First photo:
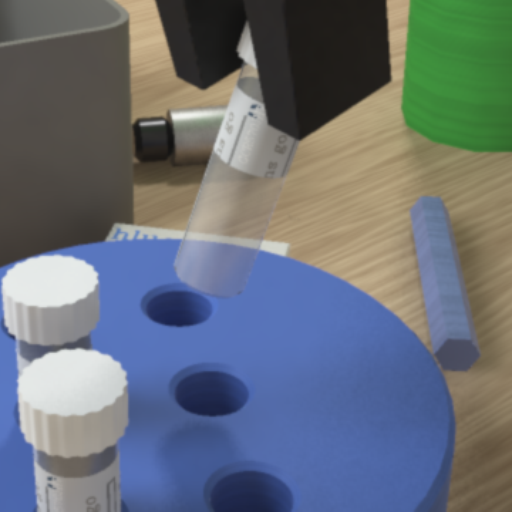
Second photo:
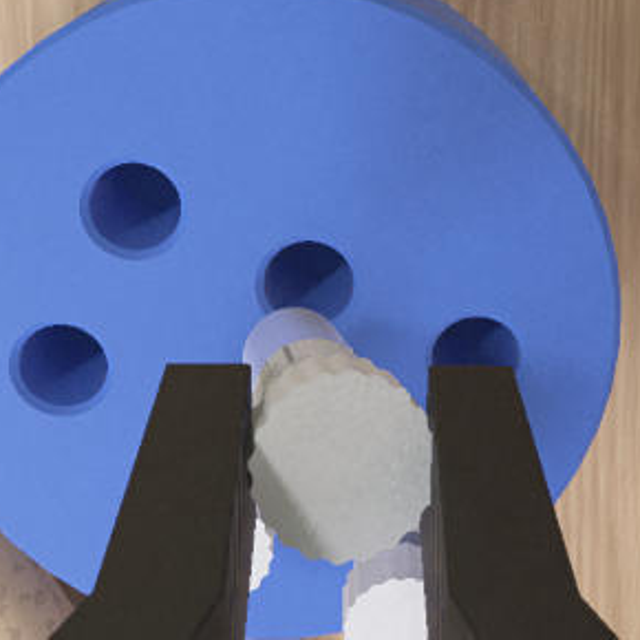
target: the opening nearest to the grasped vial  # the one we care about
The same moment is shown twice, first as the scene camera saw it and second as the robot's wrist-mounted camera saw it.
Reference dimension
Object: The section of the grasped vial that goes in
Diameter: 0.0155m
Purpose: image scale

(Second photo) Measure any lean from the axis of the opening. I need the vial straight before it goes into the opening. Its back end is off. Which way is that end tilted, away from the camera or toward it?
Toward the camera.
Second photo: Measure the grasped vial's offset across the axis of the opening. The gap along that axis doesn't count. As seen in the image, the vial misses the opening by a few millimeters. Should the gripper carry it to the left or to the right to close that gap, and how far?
To the right, 1.4 mm
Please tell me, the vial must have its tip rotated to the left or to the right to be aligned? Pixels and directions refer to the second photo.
To the right.
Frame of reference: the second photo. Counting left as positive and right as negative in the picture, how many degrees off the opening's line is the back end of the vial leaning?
-6.4°
